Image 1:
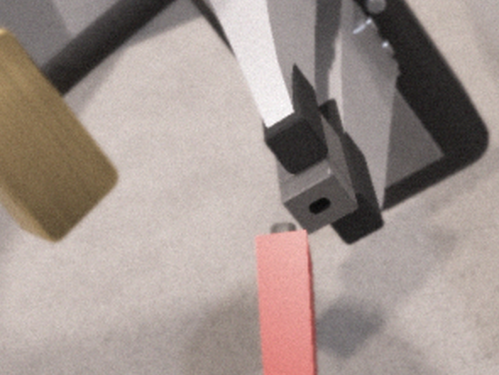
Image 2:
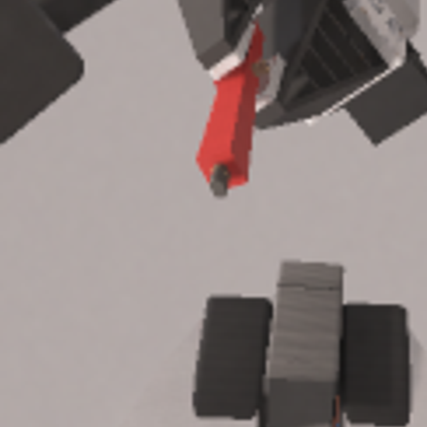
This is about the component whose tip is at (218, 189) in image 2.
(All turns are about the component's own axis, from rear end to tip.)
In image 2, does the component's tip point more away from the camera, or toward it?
toward
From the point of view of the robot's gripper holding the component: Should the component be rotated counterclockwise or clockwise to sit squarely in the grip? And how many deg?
clockwise, 17.0 degrees
